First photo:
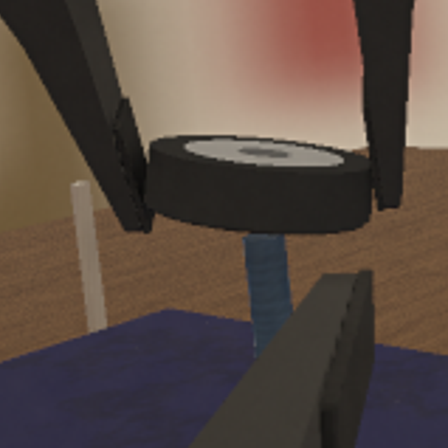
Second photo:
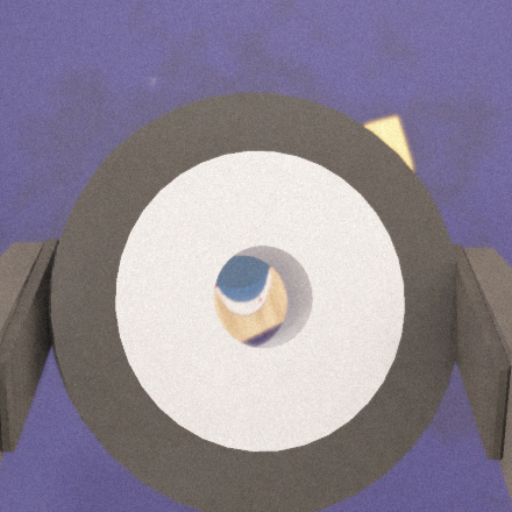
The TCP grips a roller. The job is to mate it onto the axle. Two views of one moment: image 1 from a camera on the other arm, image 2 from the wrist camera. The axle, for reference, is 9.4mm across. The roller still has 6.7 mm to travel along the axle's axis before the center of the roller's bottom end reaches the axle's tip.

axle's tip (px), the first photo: [263, 235]
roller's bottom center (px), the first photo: [259, 211]
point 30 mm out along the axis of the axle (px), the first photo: [249, 102]
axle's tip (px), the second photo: [237, 253]
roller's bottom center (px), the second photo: [242, 301]
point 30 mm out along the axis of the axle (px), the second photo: [234, 231]
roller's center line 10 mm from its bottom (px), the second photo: [258, 297]
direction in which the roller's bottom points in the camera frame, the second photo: [-0.19, 0.23, 0.95]
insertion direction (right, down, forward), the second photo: [0.01, 0.22, 0.98]
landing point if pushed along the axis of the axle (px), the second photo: [242, 303]
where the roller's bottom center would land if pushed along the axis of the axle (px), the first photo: [262, 241]
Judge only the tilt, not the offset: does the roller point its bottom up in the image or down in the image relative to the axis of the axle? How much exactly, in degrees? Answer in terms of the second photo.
down, 1°
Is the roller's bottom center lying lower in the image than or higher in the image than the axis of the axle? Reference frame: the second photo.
lower
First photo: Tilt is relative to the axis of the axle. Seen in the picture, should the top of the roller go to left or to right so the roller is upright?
left
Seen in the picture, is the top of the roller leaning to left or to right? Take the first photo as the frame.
right
